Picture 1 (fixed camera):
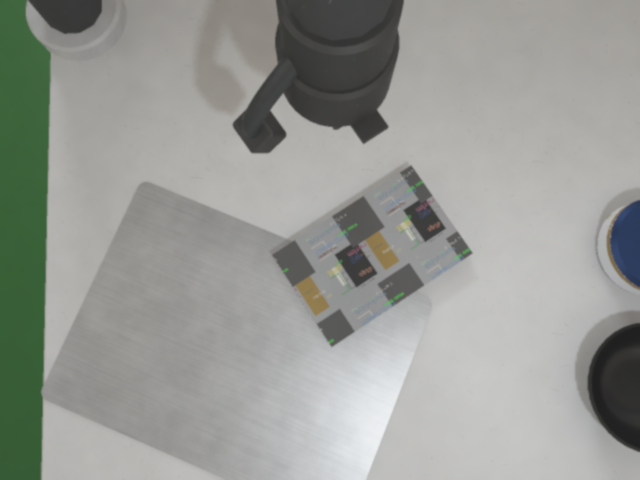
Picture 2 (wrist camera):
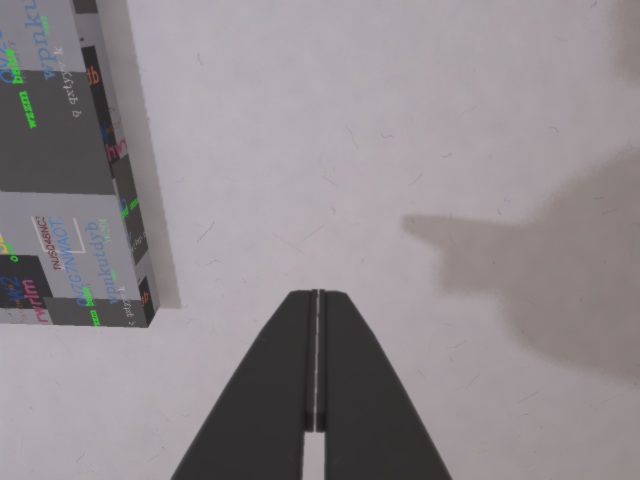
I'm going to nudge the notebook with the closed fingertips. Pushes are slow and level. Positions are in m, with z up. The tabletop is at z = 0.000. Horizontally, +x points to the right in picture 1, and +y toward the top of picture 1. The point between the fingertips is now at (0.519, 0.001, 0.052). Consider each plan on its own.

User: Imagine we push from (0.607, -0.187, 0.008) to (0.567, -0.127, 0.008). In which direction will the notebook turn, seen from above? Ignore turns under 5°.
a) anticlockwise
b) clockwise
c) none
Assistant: c

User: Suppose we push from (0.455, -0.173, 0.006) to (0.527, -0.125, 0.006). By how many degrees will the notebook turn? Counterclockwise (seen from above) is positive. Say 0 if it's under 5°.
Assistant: 0

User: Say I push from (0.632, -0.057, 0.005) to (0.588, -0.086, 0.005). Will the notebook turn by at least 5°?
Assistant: No.

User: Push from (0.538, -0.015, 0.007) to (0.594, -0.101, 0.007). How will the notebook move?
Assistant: It slides, and turns clockwise by about 35° (seen from above).

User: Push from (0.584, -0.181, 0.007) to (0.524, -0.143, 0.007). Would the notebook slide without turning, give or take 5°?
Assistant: No.

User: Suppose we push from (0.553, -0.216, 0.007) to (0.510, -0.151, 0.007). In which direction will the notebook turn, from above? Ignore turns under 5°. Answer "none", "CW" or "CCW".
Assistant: CW

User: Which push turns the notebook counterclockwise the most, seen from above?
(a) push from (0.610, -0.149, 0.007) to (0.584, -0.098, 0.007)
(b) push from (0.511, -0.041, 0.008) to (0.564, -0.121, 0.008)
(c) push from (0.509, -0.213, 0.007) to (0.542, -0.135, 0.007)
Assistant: (a)

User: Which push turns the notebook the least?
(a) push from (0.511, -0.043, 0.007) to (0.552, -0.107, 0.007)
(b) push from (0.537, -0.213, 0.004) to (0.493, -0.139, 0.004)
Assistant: (a)

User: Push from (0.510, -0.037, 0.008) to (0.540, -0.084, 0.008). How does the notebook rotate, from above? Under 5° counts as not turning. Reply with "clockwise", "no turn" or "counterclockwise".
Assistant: no turn

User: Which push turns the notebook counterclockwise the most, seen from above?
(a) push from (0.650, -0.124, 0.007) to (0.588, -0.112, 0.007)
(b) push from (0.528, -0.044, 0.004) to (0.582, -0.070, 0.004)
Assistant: (a)
